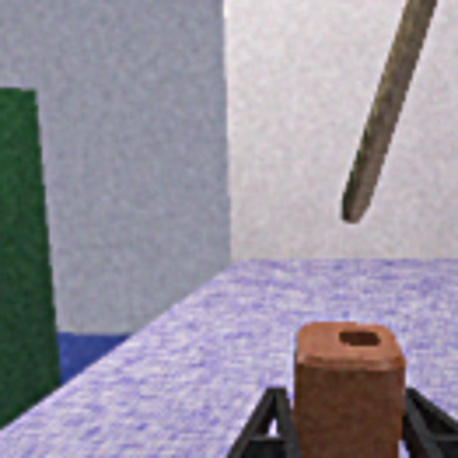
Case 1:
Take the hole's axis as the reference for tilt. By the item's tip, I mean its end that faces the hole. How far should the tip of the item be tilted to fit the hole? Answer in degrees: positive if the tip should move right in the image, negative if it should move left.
+15°
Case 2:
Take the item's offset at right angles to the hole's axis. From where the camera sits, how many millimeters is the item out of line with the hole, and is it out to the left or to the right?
3.3 mm, to the left
